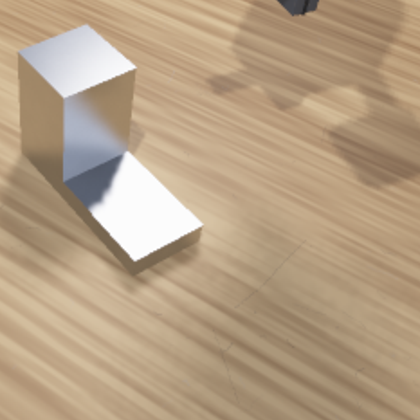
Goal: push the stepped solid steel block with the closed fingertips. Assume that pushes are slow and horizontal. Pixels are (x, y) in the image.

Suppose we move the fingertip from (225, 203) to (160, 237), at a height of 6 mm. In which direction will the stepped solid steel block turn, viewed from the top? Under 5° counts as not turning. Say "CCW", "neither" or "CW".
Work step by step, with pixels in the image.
In the image, it goes mostly left.
The center of mass is at (86, 133). Projected to the push's height, it's at (84, 162).
The push's line passes below the center of mass.
Pushing left, below the center of mass, turns it clockwise.
Answer: CW
